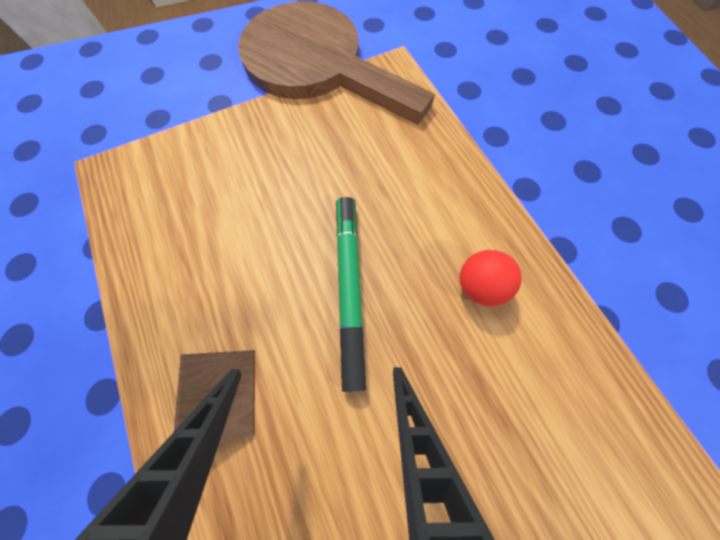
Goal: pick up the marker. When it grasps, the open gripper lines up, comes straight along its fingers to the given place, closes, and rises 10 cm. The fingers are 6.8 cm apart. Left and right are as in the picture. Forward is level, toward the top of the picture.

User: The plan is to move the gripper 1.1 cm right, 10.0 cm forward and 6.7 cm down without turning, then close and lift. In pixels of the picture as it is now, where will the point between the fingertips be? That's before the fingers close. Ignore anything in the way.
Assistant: (349, 233)

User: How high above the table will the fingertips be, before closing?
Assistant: 0.7 cm

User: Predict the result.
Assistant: It's held firmly, and lifts cleanly.
